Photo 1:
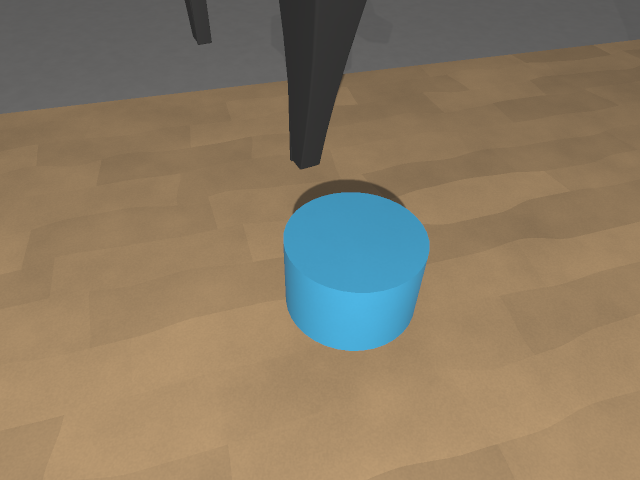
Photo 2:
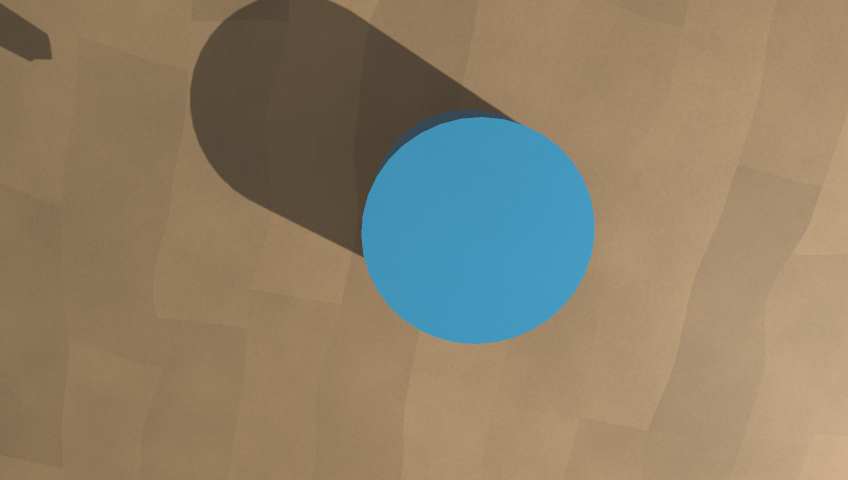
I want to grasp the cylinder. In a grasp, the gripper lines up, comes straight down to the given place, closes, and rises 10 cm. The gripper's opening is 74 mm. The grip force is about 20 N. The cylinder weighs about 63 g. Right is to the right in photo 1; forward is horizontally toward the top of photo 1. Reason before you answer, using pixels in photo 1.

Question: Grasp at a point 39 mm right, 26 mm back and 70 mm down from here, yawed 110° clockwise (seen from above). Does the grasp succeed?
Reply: Open fingertips: (257, 329) and (468, 311)
Their height above the table: 16 mm
Way in: clear.
The fingers overlap it by 17 mm from their tips.
They meet a corner or a slope.
That's too steep for friction to hold.
Answer: No.
